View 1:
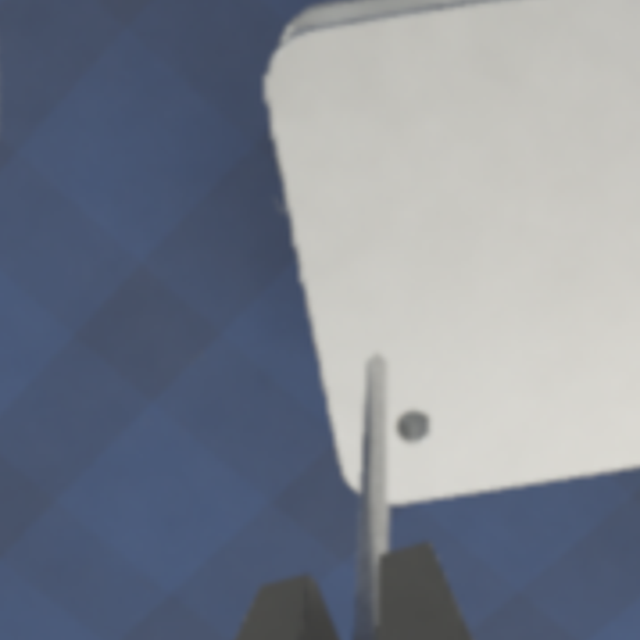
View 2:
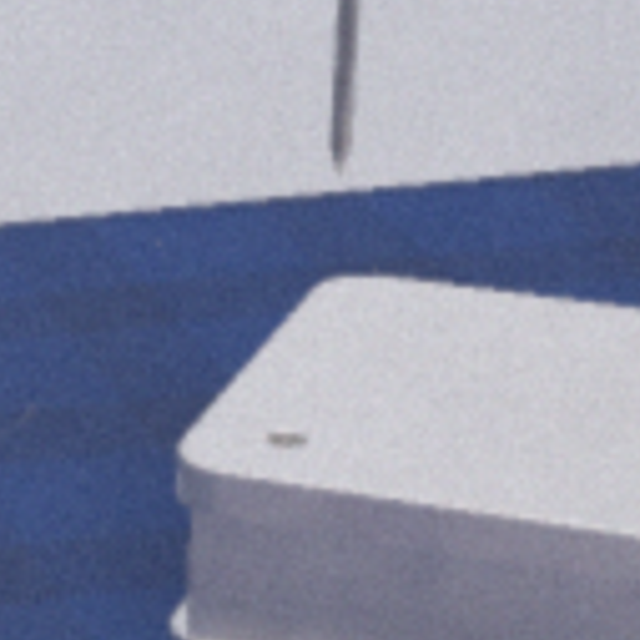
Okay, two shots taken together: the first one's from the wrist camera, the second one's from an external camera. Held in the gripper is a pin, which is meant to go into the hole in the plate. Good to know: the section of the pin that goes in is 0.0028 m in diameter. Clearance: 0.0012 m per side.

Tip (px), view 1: (377, 353)
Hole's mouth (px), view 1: (413, 427)
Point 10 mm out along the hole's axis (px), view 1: (415, 458)
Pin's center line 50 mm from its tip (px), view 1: (372, 562)
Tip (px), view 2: (339, 177)
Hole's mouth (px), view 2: (285, 438)
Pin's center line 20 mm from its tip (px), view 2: (347, 27)
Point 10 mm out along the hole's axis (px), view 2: (289, 365)
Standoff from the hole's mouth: 27.1 mm
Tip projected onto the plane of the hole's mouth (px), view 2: (327, 371)
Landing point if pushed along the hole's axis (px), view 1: (376, 281)
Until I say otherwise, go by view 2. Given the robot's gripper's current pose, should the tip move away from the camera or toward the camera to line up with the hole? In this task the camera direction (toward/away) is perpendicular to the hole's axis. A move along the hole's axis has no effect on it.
Toward
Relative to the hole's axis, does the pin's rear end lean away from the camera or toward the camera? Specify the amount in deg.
Away, 1°
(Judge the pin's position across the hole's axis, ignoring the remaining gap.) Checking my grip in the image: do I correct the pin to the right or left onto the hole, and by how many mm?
Left, 4.8 mm
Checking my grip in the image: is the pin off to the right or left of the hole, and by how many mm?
Right, 4.8 mm
